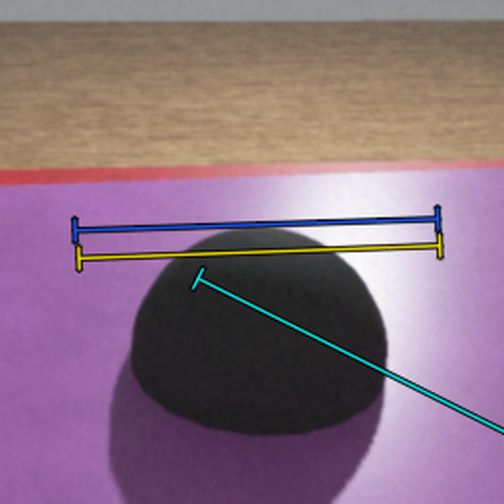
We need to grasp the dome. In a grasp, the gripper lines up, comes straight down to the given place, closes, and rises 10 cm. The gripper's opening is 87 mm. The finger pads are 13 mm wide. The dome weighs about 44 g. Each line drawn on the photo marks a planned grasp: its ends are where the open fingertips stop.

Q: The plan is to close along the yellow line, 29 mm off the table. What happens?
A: It slips out as the fingers close.
